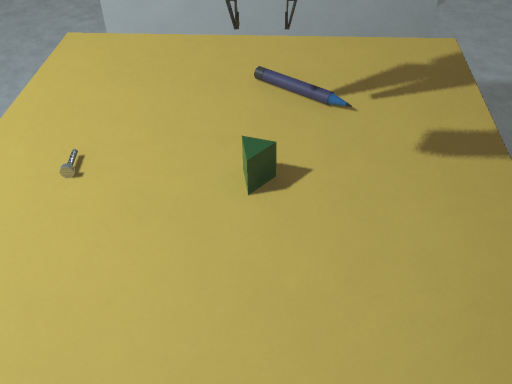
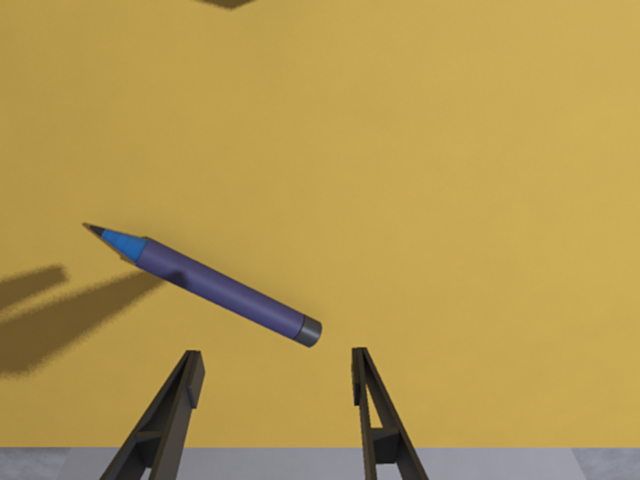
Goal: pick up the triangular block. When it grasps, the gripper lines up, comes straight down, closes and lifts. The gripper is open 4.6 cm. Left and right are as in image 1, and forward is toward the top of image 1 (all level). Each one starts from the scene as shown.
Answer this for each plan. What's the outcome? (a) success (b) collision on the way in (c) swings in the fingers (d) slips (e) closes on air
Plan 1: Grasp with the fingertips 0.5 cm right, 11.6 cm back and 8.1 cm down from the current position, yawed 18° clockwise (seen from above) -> b
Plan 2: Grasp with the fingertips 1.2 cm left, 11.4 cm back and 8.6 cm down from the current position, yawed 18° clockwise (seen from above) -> a
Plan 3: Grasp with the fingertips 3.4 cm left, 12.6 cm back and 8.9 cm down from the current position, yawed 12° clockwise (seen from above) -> b
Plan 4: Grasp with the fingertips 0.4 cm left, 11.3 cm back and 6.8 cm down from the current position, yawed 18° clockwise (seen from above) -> a
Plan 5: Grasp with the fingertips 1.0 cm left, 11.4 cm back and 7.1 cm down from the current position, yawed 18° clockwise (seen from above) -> a
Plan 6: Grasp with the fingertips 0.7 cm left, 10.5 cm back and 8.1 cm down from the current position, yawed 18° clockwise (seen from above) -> a
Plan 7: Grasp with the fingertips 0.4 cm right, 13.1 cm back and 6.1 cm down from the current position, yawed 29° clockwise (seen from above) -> e
